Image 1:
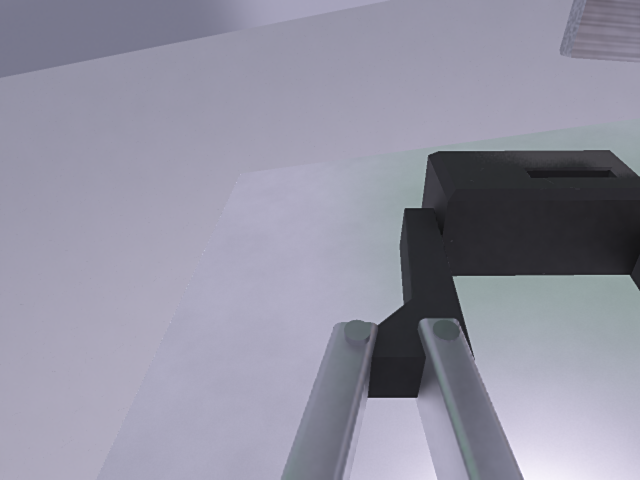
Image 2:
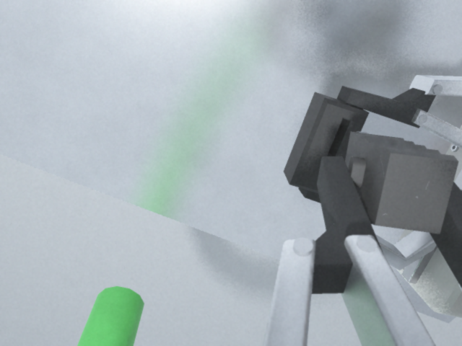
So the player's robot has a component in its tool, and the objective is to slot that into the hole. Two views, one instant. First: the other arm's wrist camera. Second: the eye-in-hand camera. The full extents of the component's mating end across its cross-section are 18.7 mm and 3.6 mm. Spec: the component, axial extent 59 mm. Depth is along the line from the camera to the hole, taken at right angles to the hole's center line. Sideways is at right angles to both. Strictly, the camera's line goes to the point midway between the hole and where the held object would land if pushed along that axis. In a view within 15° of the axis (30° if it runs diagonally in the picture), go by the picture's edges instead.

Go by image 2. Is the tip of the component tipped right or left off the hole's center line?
Right
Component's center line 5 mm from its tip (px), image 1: (614,31)
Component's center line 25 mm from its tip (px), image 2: (374,166)
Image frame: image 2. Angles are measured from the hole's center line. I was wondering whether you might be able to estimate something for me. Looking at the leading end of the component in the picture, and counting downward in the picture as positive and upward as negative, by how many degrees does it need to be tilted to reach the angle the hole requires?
-7°
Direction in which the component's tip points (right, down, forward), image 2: [0.07, -0.22, 0.97]
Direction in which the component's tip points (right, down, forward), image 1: [-0.09, 0.89, 0.45]
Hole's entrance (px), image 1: (572,172)
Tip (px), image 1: (605,59)
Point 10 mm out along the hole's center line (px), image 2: (345,144)
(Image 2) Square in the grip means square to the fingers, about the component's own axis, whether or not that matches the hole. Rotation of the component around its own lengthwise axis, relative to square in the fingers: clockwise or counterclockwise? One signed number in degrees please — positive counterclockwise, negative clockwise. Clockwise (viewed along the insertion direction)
-8
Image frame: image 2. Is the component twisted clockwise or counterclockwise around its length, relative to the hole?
Counterclockwise
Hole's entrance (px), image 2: (338,139)
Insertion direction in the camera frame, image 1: [0.00, 0.83, 0.56]
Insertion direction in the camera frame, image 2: [-0.02, -0.34, 0.94]
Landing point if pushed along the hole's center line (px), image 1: (572,172)
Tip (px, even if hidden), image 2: (356,154)
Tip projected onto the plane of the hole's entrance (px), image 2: (338,139)
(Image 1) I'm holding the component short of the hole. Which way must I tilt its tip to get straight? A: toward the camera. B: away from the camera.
B
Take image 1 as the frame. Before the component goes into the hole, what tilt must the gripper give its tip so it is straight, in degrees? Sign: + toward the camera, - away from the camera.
-9°
